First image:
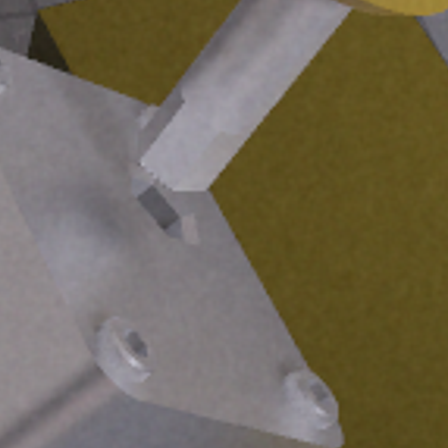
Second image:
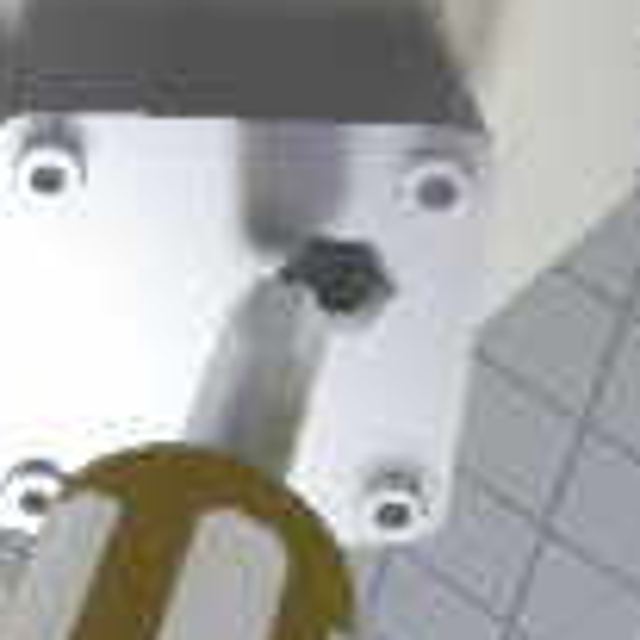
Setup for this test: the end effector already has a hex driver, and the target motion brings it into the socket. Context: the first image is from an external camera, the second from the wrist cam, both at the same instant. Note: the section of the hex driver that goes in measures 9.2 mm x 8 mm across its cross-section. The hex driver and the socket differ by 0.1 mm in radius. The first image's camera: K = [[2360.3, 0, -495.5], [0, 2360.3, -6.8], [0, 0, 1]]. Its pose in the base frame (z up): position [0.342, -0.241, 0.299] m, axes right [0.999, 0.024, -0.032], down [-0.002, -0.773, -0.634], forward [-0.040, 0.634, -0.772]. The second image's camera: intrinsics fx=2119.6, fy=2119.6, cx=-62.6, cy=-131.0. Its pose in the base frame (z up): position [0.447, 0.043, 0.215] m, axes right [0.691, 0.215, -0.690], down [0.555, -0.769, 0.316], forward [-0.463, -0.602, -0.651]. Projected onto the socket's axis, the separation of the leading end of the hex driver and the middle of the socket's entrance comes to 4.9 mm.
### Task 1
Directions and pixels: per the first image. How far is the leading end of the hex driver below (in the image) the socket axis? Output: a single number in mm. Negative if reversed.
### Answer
-2.8

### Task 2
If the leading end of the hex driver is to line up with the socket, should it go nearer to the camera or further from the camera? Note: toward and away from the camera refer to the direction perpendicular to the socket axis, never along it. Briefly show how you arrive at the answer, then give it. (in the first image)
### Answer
The first image: tip at (168, 166), socket at (163, 203)
The second image: tip at (280, 317), socket at (334, 285)
Let g be the gap along the axis, d the offset away from the first image's camera, and s the offset downward in the first image
s ≈ -2.8 mm
In the first image it looks 3.0 mm out along the axis: 0.93 g + 0.36 d = 3.0
In the second image it looks -5.1 mm across the axis (right is positive): 0.96 d + 0.27 s = -5.1
Solving: g = 5.0 mm, d = -4.5 mm
Answer: Further

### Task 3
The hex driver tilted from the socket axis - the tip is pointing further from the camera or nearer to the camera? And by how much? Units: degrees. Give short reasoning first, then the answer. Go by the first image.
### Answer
If it were straight, the hex driver would be seen about 70° from end-on
It's seen about 58° from end-on
Its rear end leans 70 - 58 = 12° nearer to the camera, so its tip points further from the camera
Answer: Further, 12°

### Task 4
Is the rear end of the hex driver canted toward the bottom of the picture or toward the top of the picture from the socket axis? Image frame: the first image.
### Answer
Up
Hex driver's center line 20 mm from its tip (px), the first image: (270, 37)
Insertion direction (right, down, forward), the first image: [-0.61, 0.62, 0.49]
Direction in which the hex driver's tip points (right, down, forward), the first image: [-0.36, 0.72, 0.60]
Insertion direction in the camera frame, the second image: [0.04, -0.45, 0.89]
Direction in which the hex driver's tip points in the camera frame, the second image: [0.32, -0.36, 0.88]
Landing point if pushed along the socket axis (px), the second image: (274, 282)
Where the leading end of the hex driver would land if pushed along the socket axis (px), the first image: (134, 193)
